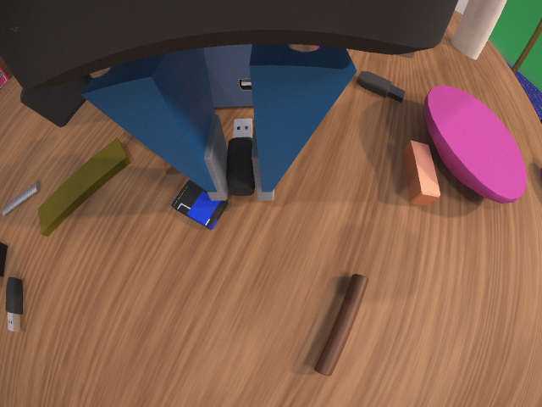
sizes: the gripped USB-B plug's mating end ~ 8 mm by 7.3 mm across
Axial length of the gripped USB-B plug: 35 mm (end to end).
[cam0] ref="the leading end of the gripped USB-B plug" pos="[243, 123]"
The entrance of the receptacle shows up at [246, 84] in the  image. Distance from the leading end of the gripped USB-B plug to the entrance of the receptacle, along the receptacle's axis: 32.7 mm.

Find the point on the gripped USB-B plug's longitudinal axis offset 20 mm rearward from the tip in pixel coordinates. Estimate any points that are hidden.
[242, 159]
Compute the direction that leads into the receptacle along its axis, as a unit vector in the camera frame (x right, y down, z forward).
[0.00, -0.91, 0.42]
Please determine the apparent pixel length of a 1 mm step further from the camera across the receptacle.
1.4
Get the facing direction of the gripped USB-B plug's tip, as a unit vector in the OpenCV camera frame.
[-0.02, -0.94, 0.33]
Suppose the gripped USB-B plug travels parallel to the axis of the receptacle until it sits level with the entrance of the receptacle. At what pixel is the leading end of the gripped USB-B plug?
[248, 83]
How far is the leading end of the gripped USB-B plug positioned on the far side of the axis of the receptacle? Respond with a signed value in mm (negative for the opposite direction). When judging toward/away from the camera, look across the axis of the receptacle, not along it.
-1.2
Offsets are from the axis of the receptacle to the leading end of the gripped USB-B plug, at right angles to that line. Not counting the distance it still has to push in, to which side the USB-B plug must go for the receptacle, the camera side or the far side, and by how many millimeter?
To the far side, 1.2 mm.
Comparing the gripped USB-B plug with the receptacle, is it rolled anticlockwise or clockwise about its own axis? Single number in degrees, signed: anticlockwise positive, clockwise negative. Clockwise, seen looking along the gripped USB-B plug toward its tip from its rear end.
0.0
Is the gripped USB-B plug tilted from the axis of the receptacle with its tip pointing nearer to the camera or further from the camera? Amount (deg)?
5.7° nearer
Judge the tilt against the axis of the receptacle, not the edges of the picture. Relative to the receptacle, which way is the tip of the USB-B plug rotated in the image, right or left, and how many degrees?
Left, 2.3 degrees
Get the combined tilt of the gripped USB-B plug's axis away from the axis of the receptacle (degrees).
6.1
